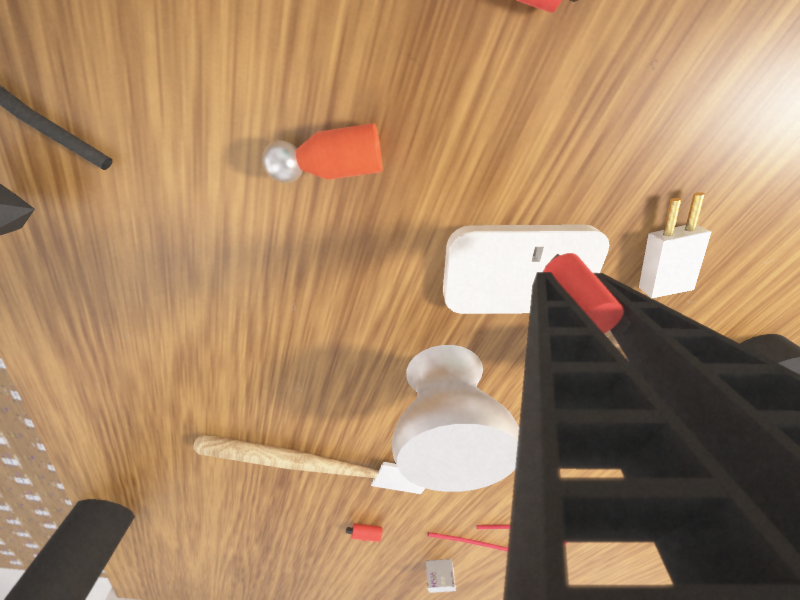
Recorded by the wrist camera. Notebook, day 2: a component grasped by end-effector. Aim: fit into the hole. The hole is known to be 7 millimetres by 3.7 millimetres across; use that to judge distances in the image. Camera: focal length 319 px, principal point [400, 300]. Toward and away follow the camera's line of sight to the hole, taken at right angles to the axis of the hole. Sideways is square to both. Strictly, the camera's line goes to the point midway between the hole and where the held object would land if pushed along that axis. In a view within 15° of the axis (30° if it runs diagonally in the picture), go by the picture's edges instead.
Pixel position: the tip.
[553, 261]
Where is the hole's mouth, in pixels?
[537, 254]
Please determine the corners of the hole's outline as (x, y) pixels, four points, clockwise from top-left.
[534, 246], [544, 246], [540, 262], [531, 262]
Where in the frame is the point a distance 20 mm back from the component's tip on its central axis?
[579, 297]
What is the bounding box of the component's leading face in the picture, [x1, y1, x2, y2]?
[544, 253, 563, 269]
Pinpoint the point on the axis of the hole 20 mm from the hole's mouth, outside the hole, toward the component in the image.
[558, 279]
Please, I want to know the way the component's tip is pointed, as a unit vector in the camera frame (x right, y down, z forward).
[-0.01, -0.62, 0.78]
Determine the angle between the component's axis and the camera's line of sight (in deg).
40
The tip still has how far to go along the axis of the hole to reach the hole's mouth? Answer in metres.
0.0189 m
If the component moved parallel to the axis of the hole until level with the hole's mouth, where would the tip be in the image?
[534, 239]
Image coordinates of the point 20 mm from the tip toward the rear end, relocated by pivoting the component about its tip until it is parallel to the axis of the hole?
[581, 292]
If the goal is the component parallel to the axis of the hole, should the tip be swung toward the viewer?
no
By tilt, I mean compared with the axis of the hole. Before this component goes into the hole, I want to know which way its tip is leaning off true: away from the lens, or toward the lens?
Toward the lens
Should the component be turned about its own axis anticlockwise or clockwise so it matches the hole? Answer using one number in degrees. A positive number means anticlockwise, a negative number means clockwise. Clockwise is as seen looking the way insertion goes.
28
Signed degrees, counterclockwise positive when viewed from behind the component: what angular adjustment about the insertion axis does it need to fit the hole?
+28
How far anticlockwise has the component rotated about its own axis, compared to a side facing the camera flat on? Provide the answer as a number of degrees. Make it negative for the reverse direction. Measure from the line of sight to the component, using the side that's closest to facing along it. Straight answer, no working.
20
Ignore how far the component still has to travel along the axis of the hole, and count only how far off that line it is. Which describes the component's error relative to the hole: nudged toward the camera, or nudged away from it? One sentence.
It's nudged toward the camera.
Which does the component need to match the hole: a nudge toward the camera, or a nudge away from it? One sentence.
It needs a nudge away from the camera.
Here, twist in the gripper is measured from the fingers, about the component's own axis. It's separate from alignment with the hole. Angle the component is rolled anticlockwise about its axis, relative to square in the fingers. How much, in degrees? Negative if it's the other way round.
-26
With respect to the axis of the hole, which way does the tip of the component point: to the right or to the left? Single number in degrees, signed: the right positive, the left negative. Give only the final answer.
3
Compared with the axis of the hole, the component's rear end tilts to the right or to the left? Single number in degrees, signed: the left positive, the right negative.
3
